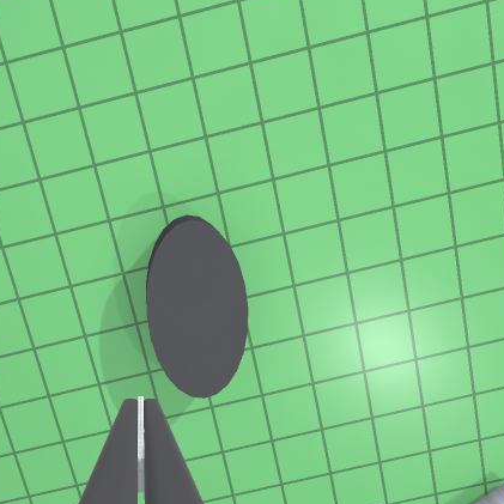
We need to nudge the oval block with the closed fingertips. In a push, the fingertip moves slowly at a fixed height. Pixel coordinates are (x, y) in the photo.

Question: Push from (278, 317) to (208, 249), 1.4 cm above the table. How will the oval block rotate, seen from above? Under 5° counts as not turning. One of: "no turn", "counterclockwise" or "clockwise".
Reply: counterclockwise
